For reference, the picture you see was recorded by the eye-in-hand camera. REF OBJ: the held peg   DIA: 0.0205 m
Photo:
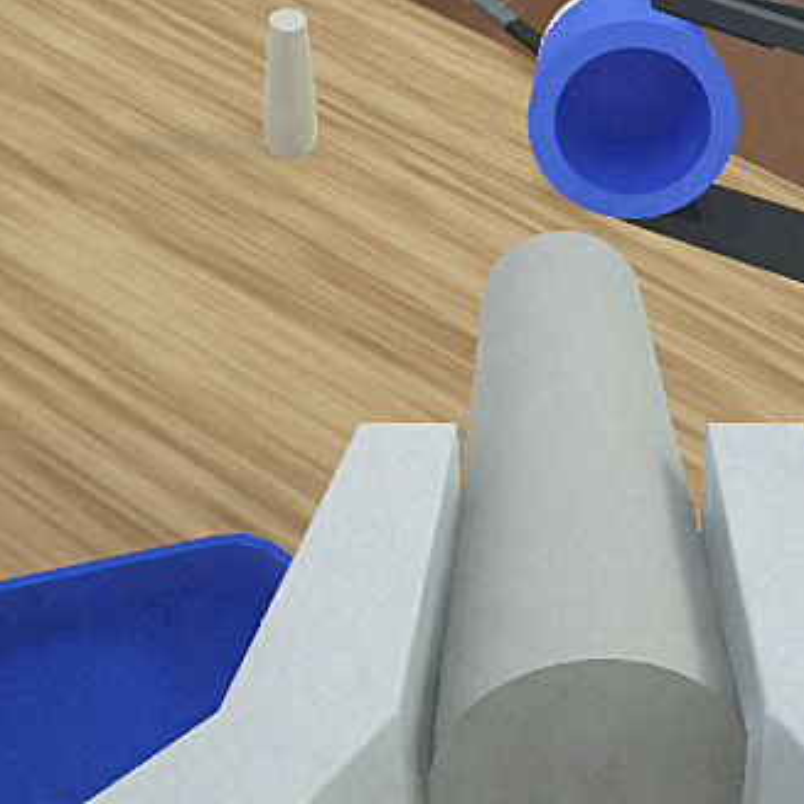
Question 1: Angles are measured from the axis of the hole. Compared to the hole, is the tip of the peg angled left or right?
Left.
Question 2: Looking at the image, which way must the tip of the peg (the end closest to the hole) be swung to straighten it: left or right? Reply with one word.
right
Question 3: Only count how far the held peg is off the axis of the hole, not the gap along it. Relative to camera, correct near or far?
Near
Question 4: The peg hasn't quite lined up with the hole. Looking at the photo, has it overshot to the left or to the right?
It has overshot to the left.
